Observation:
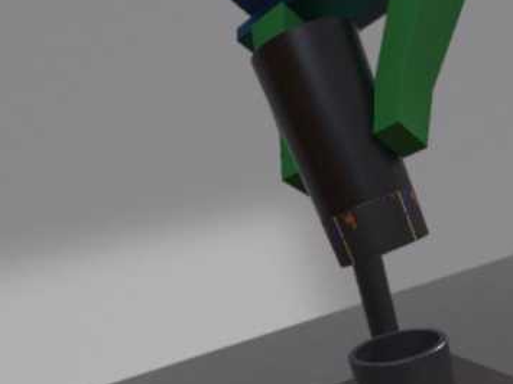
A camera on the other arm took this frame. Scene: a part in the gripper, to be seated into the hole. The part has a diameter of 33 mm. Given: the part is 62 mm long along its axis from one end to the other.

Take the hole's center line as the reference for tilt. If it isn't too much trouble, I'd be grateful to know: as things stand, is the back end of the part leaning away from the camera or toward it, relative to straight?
Away
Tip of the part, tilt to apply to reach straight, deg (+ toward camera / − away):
-5°
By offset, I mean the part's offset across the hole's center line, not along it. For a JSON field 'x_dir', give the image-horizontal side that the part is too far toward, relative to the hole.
right
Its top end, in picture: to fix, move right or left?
right
